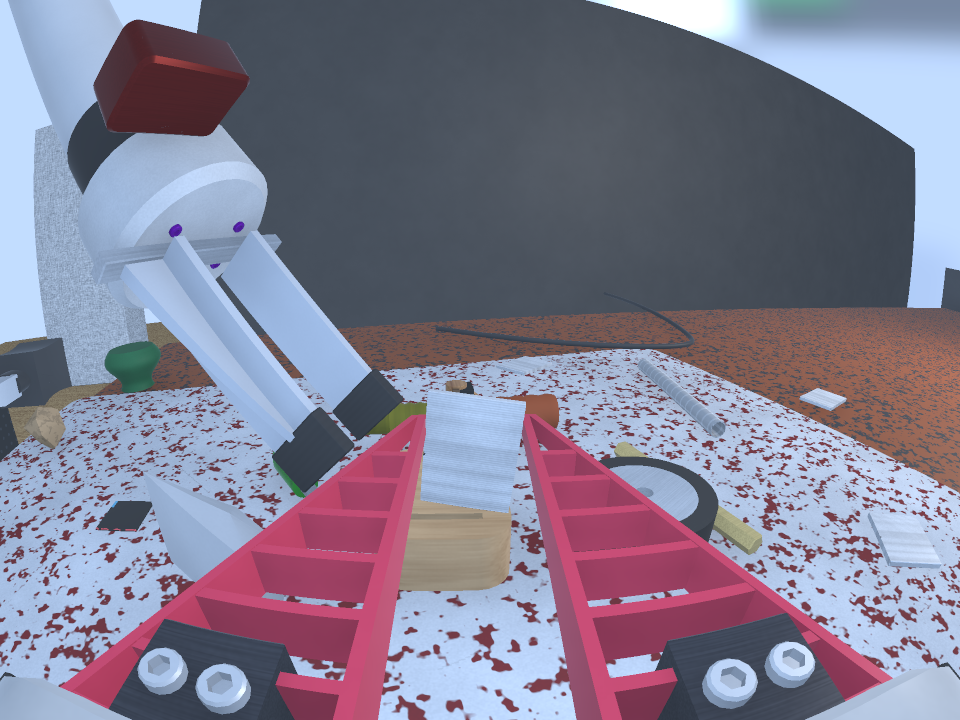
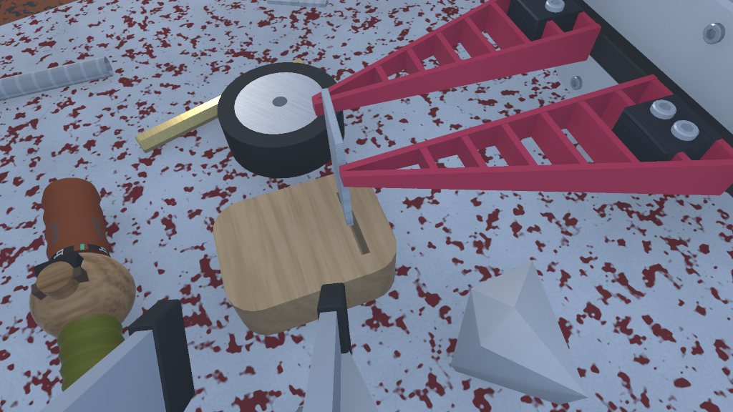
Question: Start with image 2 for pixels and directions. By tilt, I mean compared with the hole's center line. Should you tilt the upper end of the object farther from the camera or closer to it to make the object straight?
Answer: closer
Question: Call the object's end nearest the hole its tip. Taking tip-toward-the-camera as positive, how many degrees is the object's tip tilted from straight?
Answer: 6 degrees
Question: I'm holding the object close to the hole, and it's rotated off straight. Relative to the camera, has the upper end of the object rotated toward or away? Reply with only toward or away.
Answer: away
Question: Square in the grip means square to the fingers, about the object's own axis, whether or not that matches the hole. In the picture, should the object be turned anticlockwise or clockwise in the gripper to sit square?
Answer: anticlockwise
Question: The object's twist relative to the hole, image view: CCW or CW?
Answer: CW
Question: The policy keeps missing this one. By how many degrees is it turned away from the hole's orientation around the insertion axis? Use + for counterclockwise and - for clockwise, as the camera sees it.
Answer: -7°
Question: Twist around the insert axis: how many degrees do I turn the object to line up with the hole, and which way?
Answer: 7°, counterclockwise
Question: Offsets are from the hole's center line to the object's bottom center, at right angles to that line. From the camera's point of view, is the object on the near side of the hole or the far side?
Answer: The far side.
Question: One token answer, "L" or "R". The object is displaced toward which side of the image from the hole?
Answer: L
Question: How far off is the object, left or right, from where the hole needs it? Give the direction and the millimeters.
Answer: 2 mm left
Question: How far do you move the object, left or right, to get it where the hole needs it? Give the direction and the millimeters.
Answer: 2 mm right
